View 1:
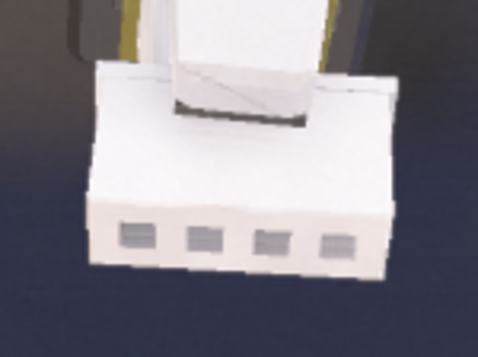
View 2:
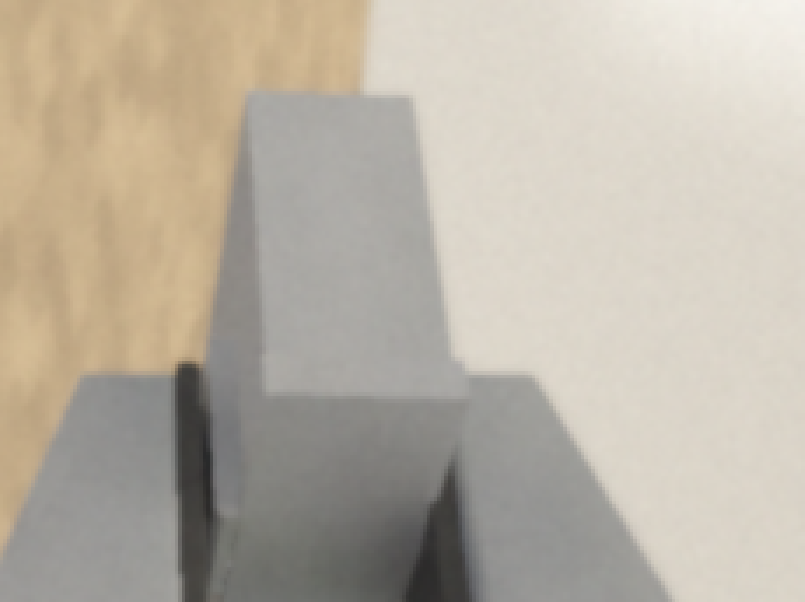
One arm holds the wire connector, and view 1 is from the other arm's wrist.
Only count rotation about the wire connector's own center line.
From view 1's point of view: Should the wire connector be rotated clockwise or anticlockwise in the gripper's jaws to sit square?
clockwise
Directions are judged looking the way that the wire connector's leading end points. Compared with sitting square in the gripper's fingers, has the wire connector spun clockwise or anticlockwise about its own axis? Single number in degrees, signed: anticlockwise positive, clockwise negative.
-3.6
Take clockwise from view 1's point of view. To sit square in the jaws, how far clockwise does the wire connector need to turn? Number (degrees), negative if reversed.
3.6
